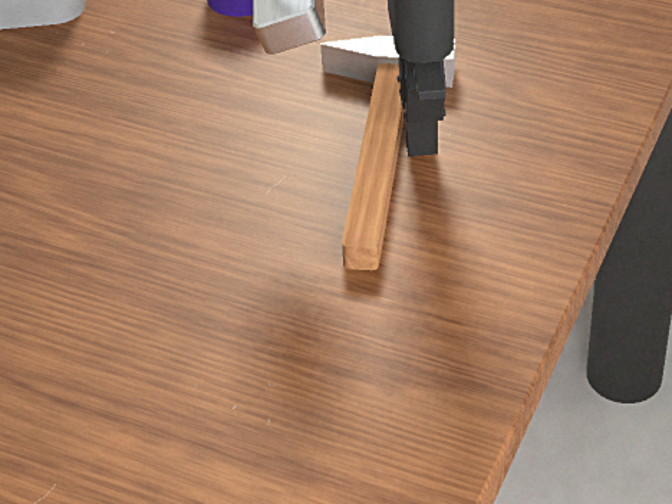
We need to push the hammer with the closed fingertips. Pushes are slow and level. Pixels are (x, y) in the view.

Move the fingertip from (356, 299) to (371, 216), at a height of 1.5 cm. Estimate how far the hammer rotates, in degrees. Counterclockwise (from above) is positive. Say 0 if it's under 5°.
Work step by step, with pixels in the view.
In the view, it goes mostly up.
The center of mass is at (398, 71).
The push's line passes through the center of mass.
Pushing up, through the center of mass, slides it with almost no turn.
Answer: 0
